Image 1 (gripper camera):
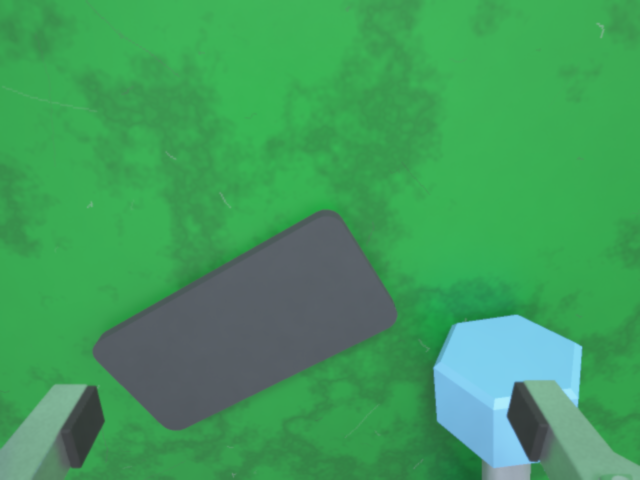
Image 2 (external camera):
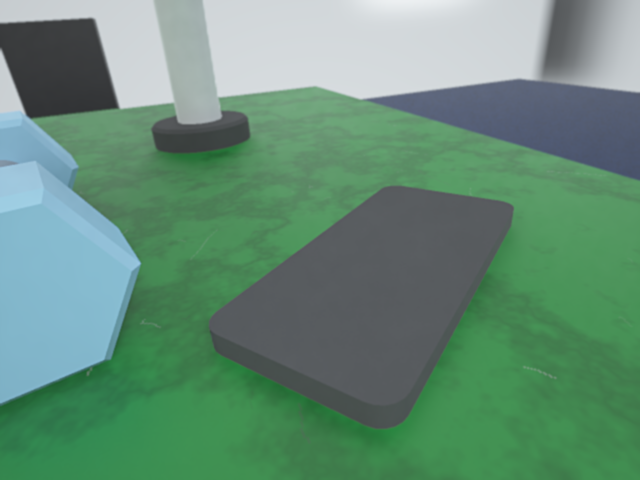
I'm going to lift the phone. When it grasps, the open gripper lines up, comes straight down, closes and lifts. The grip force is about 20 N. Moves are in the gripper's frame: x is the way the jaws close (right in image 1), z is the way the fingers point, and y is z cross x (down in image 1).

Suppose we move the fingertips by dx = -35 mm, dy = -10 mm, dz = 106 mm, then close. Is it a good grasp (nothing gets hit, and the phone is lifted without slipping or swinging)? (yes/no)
no

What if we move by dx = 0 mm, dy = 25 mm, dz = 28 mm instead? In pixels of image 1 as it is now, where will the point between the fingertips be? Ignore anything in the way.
[307, 398]

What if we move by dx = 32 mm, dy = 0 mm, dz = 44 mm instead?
[398, 308]

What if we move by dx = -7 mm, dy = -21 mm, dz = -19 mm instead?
[276, 388]

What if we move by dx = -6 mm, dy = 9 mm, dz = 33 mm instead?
[290, 349]

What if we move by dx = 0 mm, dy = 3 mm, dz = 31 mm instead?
[307, 340]

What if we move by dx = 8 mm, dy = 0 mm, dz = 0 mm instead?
[337, 400]

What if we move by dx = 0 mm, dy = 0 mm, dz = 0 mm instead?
[307, 400]

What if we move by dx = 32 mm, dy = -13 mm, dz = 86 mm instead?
[382, 226]
